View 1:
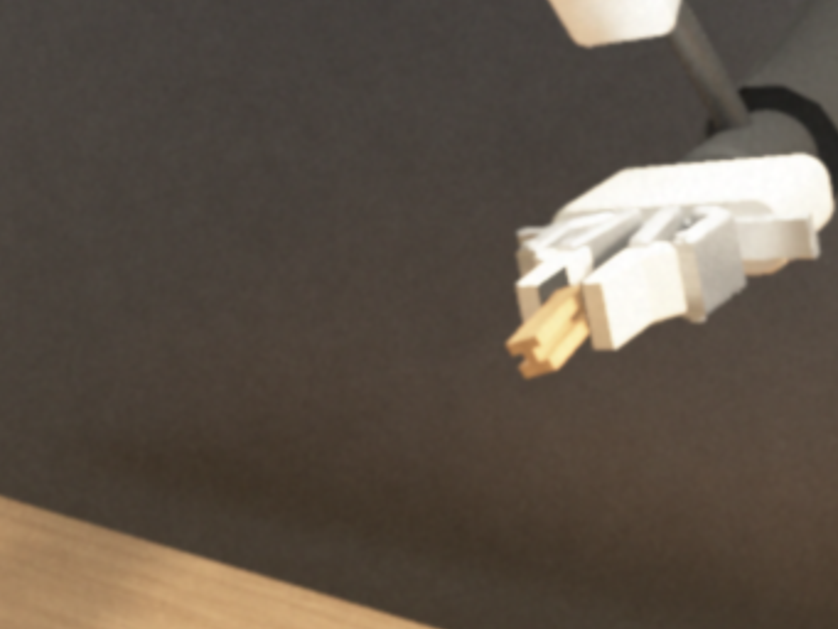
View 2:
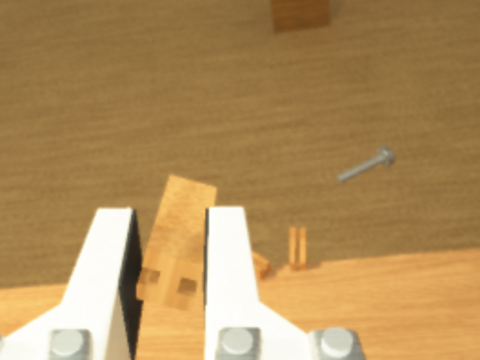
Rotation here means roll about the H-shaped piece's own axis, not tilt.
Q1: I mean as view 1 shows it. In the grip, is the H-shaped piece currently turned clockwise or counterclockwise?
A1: Counterclockwise
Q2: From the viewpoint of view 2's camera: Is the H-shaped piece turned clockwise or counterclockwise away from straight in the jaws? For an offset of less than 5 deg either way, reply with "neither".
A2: Clockwise
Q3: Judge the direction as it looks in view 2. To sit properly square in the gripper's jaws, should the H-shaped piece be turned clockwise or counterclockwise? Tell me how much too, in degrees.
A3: 16 deg counterclockwise
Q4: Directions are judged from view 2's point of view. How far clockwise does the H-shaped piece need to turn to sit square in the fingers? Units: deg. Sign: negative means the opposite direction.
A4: -16
